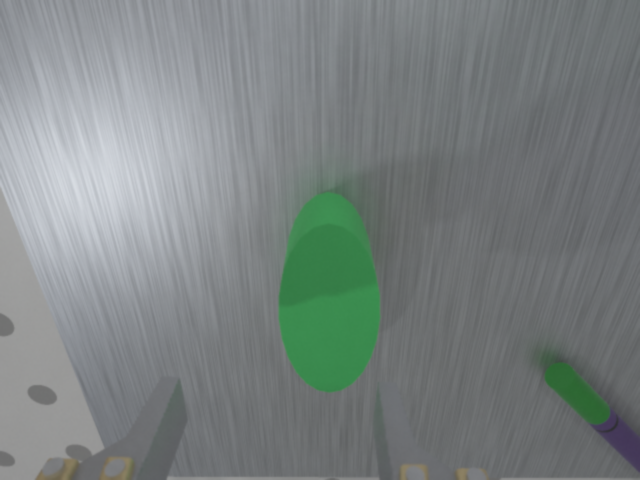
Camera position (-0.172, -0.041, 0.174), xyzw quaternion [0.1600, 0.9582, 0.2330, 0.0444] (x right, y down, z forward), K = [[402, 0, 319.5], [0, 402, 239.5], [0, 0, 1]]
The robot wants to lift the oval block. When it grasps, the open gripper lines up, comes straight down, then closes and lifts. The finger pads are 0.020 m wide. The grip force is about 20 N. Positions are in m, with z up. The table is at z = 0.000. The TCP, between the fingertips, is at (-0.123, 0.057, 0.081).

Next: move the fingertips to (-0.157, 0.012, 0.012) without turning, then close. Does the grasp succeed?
No.
